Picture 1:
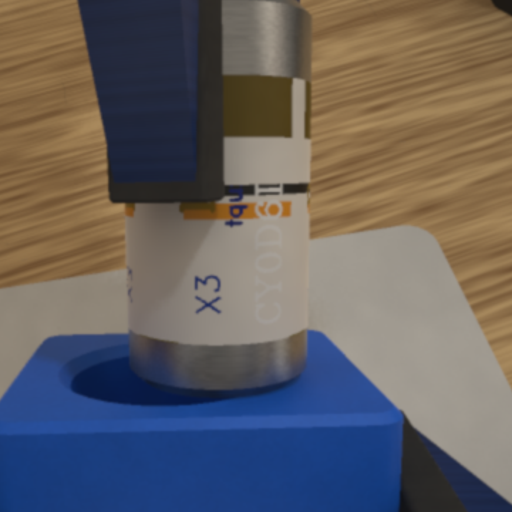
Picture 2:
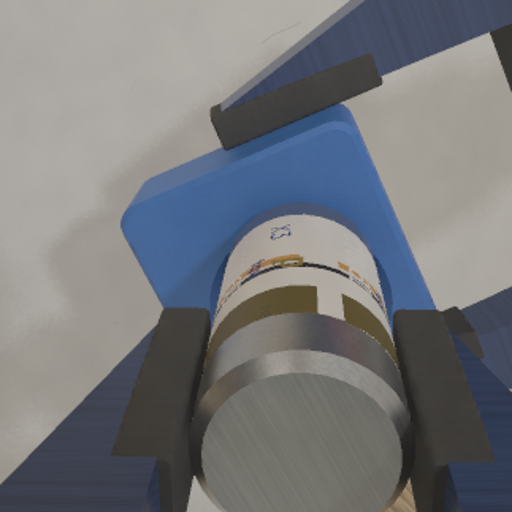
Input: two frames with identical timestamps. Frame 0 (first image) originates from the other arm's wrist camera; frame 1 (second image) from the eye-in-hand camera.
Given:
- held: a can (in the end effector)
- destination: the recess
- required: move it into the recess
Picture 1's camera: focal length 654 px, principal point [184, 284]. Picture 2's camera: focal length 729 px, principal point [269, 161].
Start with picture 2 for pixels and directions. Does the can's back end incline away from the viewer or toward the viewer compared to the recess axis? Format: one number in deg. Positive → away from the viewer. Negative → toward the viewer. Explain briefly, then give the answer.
If it were straight, the can would be seen about 25° from end-on
It's seen about 25° from end-on
Its back end leans 25 - 25 = 0°
So: 0

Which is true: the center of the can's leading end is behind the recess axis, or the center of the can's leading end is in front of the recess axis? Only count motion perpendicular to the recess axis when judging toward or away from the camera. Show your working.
Picture 2: leading end at [300, 267], recess at [300, 306]
Picture 1: leading end at [217, 372], recess at [168, 367]
Let g be the gap along the axis, d the offset away from picture 2's camera, and s the offset to the right in picture 2
s ≈ 0.0 mm
In picture 2 it looks -8.0 mm out along the axis: 0.47 g + 0.88 d = -8.0
In picture 1 it looks -0.9 mm out along the axis: 0.96 g + 0.12 d - 0.27 s = -0.9
Solving: g = 0.2 mm, d = -9.2 mm
So: in front

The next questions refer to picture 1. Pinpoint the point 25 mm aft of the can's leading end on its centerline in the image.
[216, 226]

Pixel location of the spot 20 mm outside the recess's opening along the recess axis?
[166, 255]

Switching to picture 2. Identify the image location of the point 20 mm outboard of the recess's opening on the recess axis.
[300, 358]

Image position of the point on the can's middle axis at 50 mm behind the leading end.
[301, 418]

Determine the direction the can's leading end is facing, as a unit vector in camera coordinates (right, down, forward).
[0.04, -0.29, 0.96]

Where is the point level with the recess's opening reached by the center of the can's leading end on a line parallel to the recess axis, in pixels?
[300, 266]

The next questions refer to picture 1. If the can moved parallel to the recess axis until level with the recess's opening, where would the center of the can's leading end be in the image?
[217, 373]

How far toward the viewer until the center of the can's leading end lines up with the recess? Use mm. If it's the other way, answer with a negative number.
-3.4

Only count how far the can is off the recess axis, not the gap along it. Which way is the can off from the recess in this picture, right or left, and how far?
Right, 8.5 mm
